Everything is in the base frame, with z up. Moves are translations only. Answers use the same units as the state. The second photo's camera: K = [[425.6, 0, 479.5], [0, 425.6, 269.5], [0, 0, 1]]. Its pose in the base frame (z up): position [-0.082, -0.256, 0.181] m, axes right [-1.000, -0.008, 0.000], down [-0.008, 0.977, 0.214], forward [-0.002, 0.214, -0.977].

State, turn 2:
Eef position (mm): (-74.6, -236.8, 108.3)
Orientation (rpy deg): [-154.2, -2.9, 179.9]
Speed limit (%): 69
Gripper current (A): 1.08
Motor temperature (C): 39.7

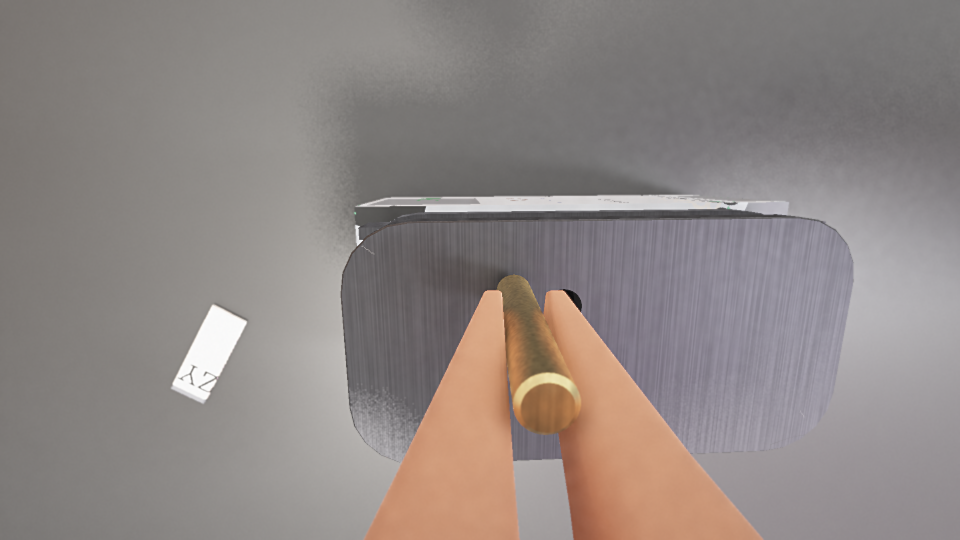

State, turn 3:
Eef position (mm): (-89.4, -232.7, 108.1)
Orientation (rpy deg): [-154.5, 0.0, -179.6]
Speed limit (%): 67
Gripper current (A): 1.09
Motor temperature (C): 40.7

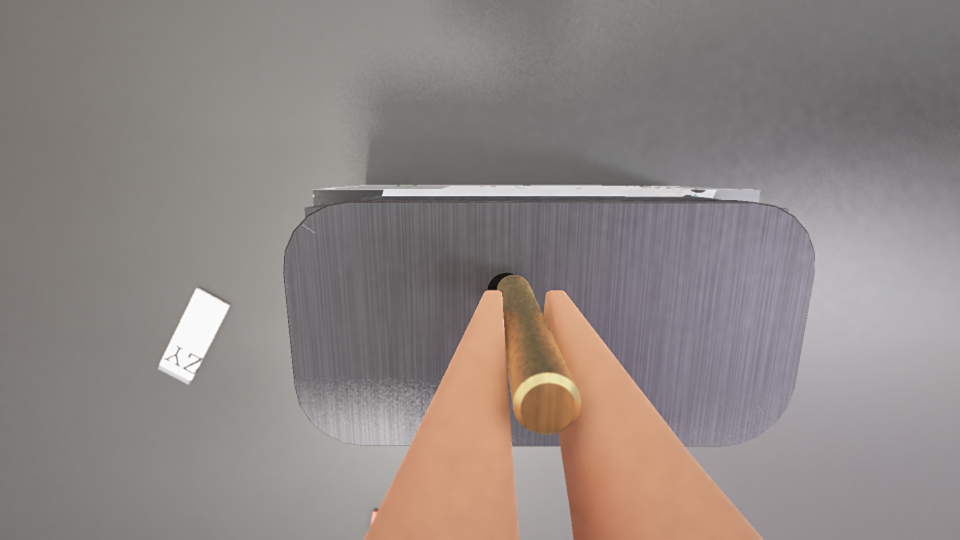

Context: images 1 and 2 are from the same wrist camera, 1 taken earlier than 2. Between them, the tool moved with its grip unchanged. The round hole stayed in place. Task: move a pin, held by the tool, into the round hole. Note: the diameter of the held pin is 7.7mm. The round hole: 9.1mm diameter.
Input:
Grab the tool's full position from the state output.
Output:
(-89.4, -232.7, 108.1)
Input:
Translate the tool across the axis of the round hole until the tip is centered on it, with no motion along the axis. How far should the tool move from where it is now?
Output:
(1.4, 1.1, 0.0)
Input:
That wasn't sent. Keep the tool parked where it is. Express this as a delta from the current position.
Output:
(0.0, 0.0, 0.0)
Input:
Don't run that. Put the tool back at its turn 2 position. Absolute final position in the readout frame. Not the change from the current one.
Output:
(-74.6, -236.8, 108.3)
